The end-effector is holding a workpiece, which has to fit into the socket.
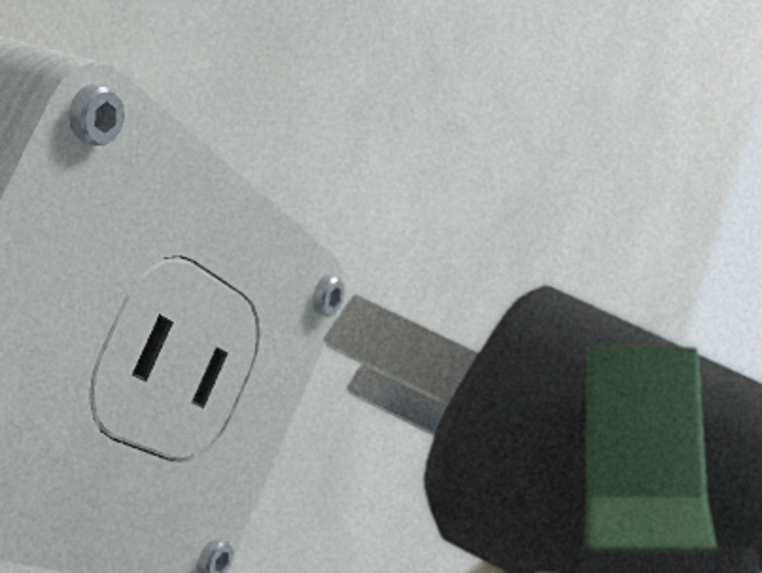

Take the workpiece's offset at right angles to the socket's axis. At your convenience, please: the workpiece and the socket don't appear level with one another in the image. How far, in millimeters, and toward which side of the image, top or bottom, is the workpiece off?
Toward the top, 8 mm

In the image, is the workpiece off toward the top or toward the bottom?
Top

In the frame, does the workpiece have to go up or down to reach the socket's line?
It has to go down in the frame.

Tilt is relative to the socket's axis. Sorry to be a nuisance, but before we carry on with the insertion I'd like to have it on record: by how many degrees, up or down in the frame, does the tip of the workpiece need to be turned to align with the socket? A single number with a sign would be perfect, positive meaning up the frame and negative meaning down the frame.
-7.0°

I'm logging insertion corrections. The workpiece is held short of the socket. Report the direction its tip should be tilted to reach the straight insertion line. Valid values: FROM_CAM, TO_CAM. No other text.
FROM_CAM

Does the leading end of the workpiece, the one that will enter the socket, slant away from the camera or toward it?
toward

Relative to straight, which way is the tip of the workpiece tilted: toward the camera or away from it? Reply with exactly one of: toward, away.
toward

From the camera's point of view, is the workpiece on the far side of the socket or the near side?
The near side

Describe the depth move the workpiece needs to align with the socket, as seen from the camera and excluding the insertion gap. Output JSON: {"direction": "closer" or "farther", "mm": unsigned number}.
{"direction": "farther", "mm": 7}

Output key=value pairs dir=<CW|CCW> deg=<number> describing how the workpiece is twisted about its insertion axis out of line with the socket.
dir=CW deg=12.5
